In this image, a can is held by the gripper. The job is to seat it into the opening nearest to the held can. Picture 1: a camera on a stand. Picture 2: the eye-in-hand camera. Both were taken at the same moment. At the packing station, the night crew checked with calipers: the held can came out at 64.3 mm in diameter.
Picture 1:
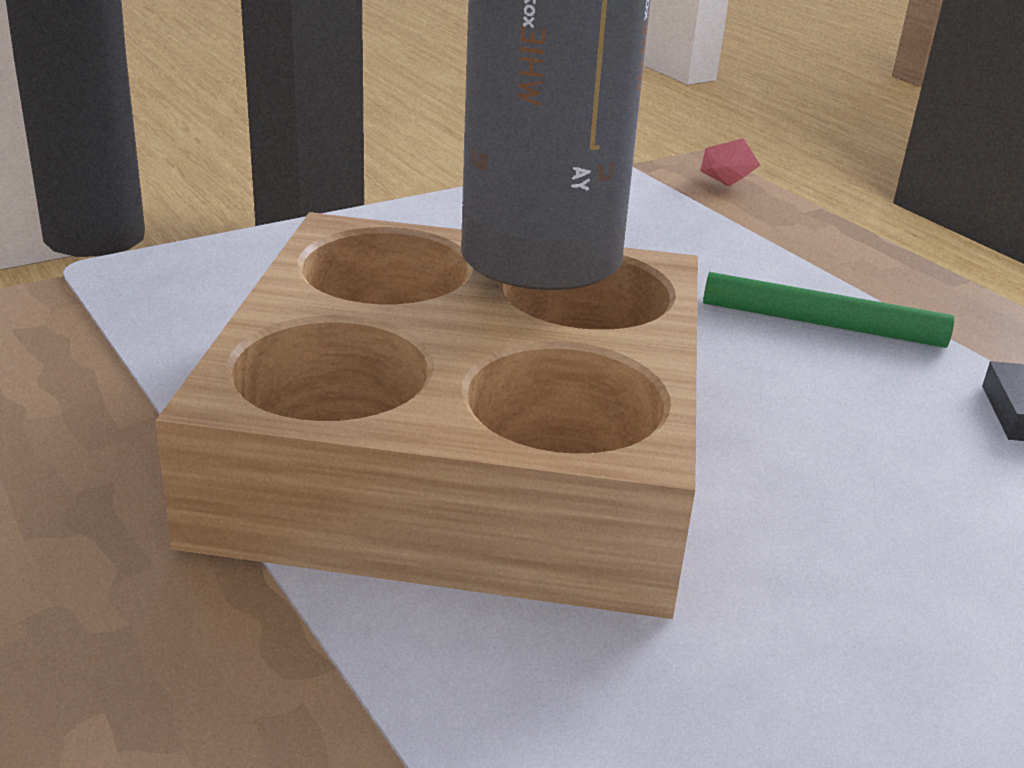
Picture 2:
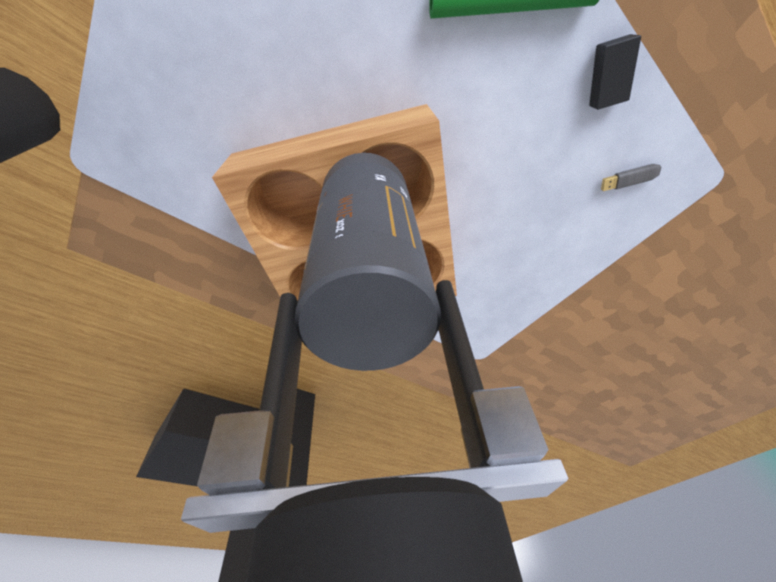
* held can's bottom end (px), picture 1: (541, 256)
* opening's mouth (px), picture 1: (586, 286)
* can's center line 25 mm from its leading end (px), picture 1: (545, 197)
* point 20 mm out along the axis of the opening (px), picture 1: (591, 240)
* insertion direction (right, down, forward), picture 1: [-0.06, 0.85, 0.52]
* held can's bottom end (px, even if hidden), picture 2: (365, 195)
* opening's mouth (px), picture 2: (389, 189)
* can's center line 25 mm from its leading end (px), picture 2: (365, 210)
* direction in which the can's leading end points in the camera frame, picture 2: [-0.07, -0.63, 0.77]
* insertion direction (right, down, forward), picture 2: [-0.08, -0.65, 0.76]
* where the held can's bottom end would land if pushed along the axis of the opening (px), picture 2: (364, 190)
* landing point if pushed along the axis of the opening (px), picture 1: (540, 276)

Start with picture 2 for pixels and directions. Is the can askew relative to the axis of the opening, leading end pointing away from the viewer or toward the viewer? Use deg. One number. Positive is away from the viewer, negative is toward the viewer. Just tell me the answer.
+1

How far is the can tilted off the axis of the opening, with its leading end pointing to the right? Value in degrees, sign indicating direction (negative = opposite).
+1

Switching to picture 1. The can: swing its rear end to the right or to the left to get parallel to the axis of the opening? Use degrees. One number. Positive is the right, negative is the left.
+1
